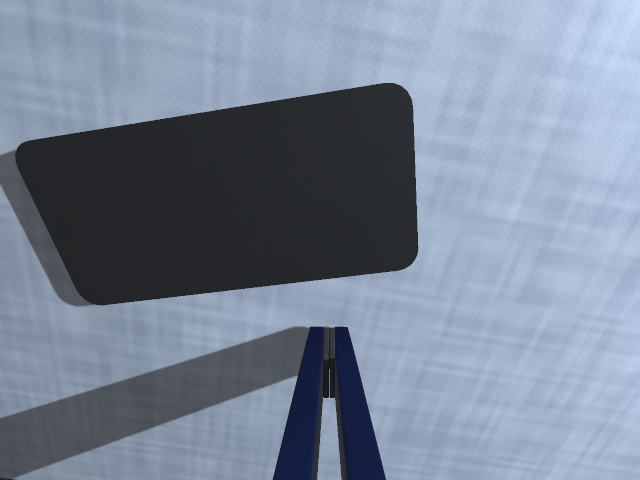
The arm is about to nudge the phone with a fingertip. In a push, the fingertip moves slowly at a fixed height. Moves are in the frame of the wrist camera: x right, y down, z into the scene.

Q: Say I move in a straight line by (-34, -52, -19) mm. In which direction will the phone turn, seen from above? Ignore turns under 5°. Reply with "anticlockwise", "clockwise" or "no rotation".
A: no rotation
